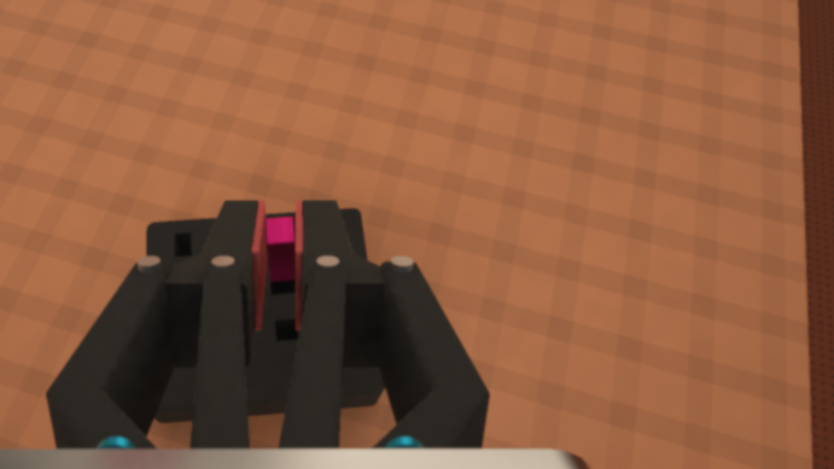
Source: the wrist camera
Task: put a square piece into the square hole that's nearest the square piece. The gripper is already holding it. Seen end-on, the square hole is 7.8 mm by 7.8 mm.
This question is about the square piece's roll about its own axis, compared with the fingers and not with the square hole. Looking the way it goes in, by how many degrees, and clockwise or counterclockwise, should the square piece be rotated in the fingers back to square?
It should be rotated 5° clockwise back to square.
